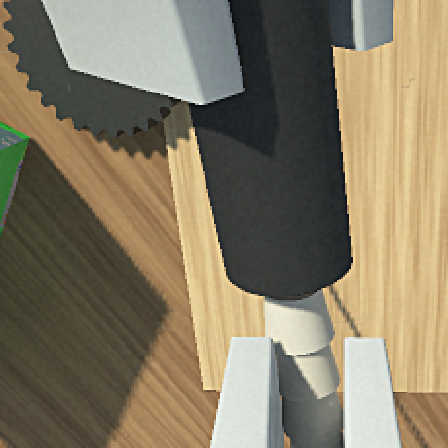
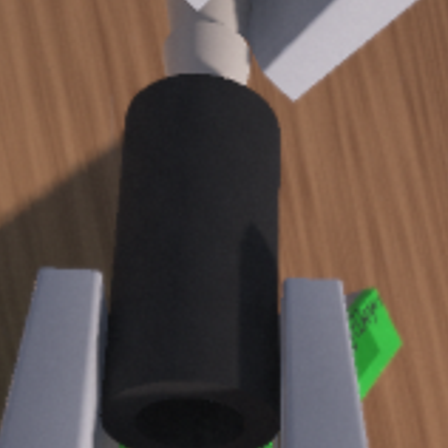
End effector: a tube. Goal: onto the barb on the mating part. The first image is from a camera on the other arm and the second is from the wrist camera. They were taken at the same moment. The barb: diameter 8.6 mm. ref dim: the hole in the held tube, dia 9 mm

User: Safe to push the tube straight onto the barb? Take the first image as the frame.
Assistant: Yes. It's lined up and straight, so push it straight on.
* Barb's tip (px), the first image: (292, 286)
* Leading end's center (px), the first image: (289, 266)
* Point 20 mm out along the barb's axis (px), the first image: (262, 102)
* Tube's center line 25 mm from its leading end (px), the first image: (250, 13)
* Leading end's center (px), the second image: (203, 128)
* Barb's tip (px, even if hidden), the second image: (205, 108)
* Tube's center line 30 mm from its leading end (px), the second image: (191, 412)
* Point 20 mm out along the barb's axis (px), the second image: (198, 284)
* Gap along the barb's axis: 2.5 mm
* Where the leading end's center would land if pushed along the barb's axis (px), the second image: (204, 108)
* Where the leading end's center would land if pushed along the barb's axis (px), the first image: (292, 286)
